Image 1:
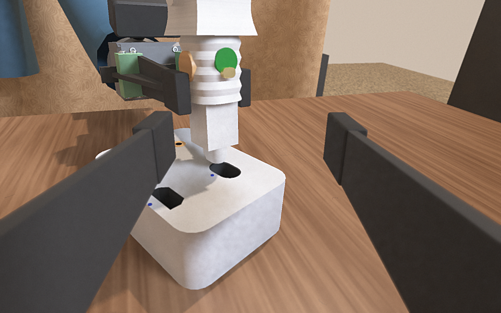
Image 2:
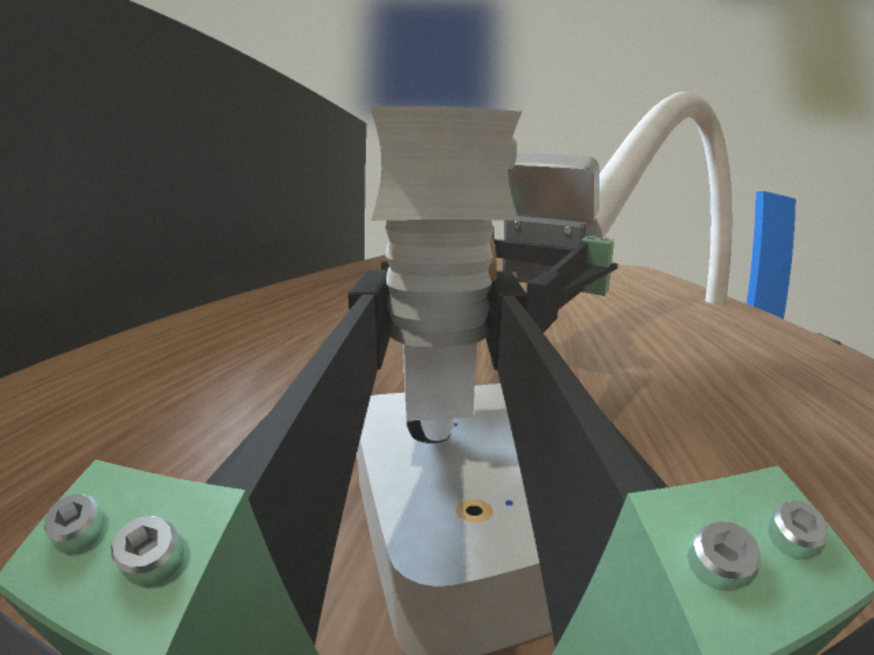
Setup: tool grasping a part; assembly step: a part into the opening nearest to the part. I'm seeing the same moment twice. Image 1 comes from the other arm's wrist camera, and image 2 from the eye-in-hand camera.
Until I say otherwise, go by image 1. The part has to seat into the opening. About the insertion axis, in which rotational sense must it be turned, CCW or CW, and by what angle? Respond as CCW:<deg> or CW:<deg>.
CCW:10
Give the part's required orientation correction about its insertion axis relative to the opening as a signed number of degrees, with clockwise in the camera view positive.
-10°
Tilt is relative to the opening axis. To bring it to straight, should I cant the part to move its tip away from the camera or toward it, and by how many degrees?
Tip away from the camera, 6°
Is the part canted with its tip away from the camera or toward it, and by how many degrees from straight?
Tip toward the camera, 6°
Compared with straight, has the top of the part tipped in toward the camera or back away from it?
It has tipped 6 degrees back away from the camera.
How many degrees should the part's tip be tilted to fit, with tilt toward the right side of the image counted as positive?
-2°
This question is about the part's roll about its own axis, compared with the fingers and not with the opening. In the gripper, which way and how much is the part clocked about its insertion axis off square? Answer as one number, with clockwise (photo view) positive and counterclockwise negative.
-6°
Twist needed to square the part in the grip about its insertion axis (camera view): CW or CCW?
CW
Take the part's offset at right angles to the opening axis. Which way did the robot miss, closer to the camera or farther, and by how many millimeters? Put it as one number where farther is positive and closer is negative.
+5 mm
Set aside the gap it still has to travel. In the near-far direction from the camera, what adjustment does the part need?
Move it nearer the camera.
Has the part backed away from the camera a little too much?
Yes
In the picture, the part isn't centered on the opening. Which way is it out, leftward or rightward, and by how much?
Leftward, 6 mm
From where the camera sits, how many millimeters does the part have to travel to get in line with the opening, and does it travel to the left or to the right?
6 mm, to the right
